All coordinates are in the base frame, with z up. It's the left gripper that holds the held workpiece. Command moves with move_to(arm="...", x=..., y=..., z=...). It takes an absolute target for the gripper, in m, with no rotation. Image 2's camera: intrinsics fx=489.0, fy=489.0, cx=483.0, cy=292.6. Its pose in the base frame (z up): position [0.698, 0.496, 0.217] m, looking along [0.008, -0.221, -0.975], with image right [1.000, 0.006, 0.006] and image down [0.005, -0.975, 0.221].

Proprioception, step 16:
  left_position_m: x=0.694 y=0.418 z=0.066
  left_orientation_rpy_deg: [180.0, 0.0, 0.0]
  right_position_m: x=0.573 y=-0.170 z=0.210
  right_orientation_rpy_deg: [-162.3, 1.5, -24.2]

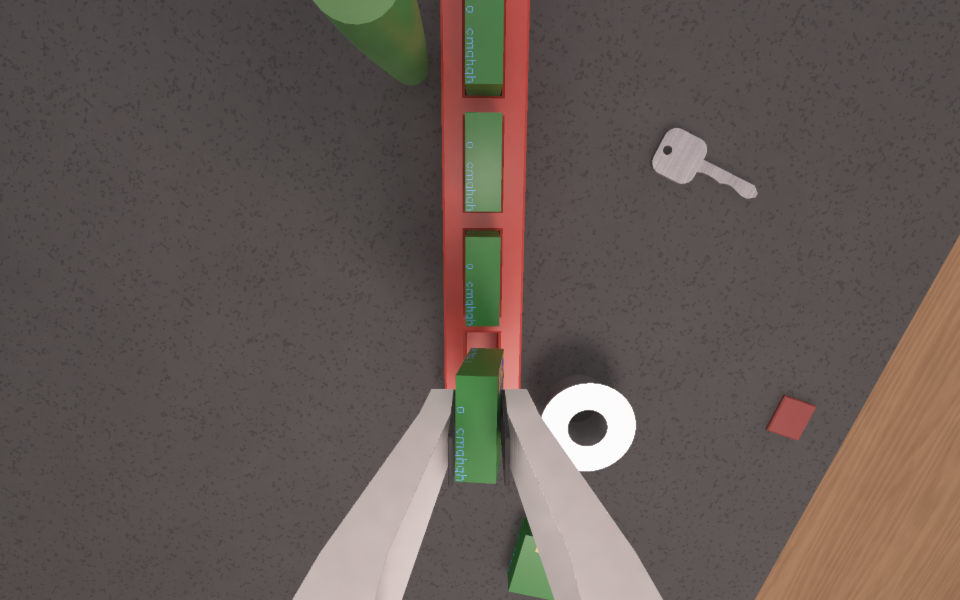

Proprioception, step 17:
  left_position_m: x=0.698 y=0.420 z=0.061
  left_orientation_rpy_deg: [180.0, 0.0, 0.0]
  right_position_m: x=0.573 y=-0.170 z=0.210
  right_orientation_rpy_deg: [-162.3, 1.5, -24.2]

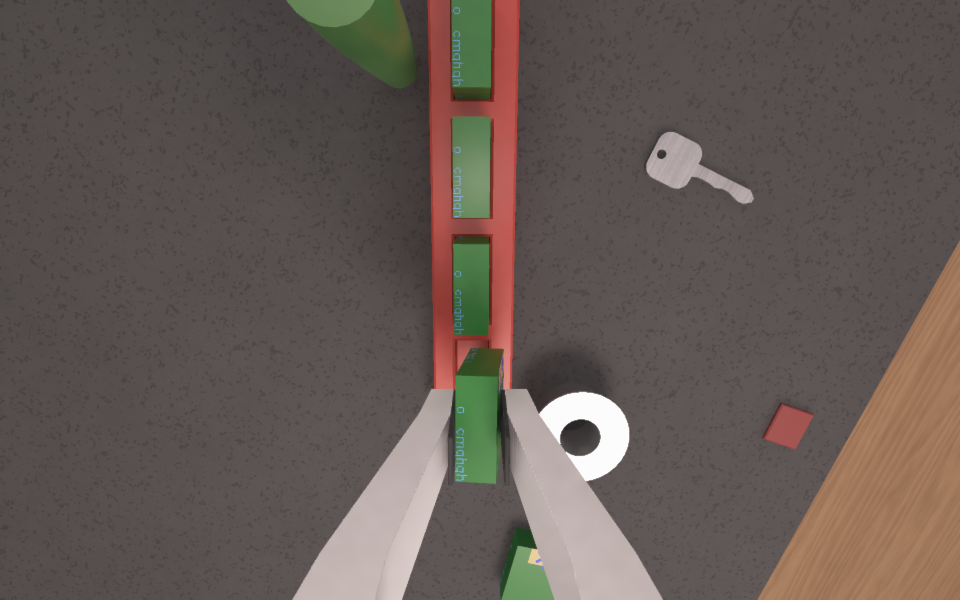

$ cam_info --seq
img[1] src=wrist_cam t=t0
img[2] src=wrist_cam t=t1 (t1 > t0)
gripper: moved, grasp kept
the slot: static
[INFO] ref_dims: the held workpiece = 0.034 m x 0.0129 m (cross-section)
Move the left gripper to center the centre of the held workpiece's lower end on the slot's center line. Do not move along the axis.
move_to(arm="left", x=0.692, y=0.418, z=0.061)

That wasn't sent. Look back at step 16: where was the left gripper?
x=0.694 y=0.418 z=0.066
